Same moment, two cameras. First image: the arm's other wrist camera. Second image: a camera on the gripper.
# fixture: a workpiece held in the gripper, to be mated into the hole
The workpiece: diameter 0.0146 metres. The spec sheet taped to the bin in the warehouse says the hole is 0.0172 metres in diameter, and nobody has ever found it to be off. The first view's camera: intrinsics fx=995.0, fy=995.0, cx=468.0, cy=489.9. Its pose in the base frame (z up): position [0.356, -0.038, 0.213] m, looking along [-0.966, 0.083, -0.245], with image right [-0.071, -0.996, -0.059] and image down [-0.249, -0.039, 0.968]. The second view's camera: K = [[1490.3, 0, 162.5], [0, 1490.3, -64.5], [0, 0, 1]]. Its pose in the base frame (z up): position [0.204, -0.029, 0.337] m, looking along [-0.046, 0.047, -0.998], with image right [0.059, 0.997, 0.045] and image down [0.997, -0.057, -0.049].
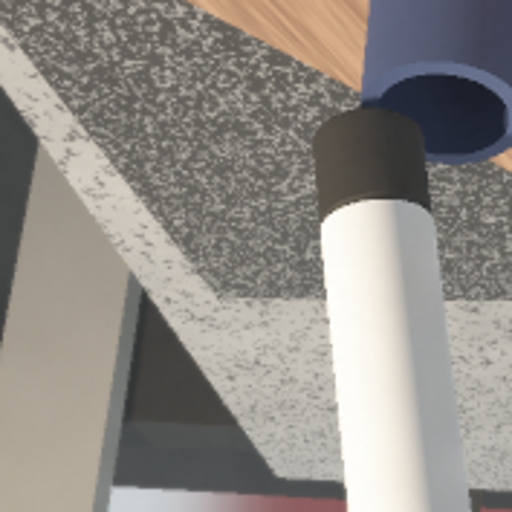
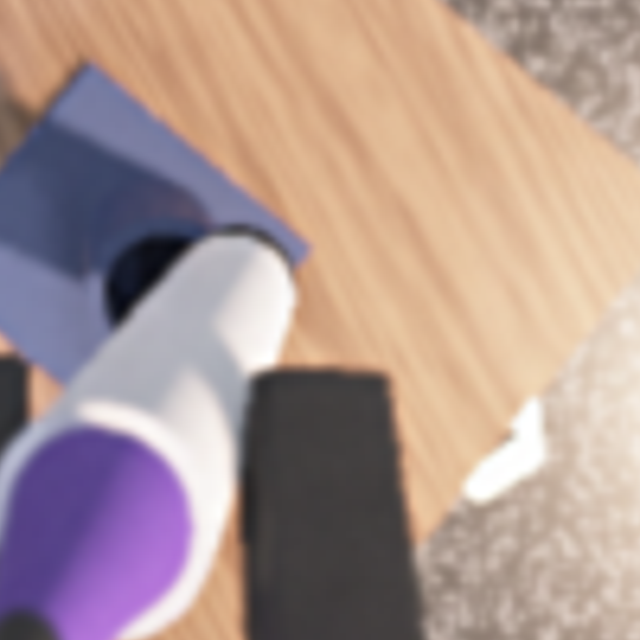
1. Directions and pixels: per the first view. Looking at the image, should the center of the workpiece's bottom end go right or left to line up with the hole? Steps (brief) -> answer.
Leading end at (366, 136), hole at (443, 117)
Gap along the axis ≈ 1.5 mm
Pushed straight in, it lands at (367, 125)
Its miss has a component of 74.4 px left
Scale that way ≈ 7.69 px/mm
Offset = 74.4 / 7.69 = 9.7 mm
Answer: Right
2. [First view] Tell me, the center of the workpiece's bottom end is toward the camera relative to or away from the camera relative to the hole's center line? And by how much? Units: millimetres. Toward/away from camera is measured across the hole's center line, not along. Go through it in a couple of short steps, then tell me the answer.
Leading end at (366, 136), hole at (443, 117)
Gap along the axis ≈ 1.5 mm
Pushed straight in, it lands at (367, 125)
Its miss has a component of 17.5 px away from the camera
Scale that way ≈ 4.57 px/mm
Offset = 17.5 / 4.57 = 3.8 mm
Answer: Away, 3.8 mm
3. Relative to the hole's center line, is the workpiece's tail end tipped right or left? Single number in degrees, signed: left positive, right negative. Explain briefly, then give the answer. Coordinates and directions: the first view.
Leading end at (366, 136)
30 mm back along its center line: (391, 349)
If it were straight, that would be at (346, 348)
The difference has a component of 44.6 px right
At about 8.07 px/mm, that's 44.6 / 8.07 = 5.5 mm
Its tail end leans asin(5.5 / 30) = 11° that way, so its leading end points left
Answer: -11
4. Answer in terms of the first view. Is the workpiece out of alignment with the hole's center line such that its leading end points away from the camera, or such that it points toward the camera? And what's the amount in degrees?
0°
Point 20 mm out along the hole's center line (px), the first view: (432, 258)
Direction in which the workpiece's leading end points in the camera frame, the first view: [-0.12, -0.97, 0.22]
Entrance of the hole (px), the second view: (165, 297)
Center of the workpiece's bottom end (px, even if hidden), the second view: (241, 278)
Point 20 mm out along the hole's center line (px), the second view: (173, 328)
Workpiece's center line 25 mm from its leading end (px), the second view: (222, 310)
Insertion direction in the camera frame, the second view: [-0.04, 0.05, 1.00]
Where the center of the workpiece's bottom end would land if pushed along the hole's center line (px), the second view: (240, 276)
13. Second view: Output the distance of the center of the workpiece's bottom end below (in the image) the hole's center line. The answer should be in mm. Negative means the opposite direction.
-2.6
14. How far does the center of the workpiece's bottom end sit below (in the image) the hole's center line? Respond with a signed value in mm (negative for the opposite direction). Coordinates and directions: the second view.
-2.6
